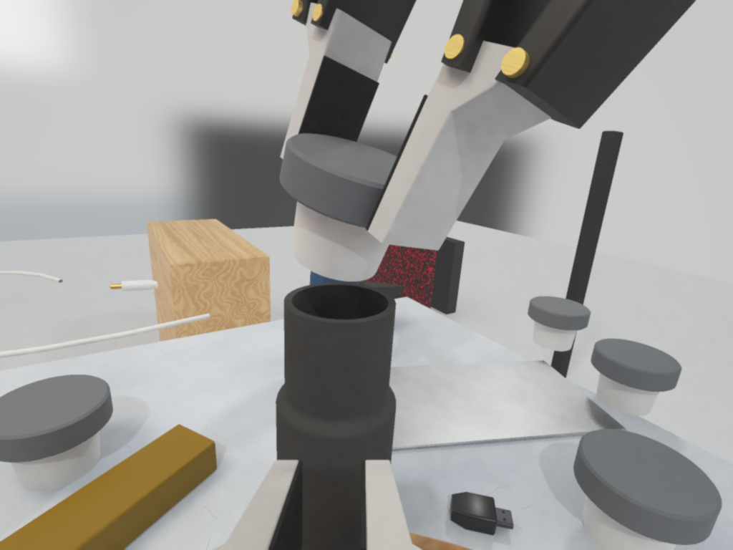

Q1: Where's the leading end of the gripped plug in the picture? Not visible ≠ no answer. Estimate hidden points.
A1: (335, 256)
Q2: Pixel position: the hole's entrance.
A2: (340, 300)
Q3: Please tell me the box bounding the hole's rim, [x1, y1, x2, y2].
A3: [291, 284, 388, 319]
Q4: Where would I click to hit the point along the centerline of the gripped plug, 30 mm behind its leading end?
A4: (359, 172)
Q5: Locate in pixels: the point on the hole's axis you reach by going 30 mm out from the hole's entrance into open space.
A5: (343, 213)
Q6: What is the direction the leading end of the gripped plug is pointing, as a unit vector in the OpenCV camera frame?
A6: [-0.28, 0.83, 0.48]
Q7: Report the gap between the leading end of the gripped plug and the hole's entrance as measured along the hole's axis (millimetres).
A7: 14.7 mm
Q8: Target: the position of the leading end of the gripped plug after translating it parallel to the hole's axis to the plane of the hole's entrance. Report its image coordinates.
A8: (333, 297)
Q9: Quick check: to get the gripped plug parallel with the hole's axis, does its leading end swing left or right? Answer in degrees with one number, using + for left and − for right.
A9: -12.8
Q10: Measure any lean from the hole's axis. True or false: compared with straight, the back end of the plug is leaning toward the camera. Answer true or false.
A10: true
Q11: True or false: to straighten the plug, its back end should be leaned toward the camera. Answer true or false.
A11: false
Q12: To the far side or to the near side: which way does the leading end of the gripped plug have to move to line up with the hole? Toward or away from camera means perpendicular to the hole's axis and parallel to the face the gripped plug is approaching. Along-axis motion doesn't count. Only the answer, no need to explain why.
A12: Near side
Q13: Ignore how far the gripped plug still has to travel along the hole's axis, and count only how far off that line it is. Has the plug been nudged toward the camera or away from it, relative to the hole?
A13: Away from it
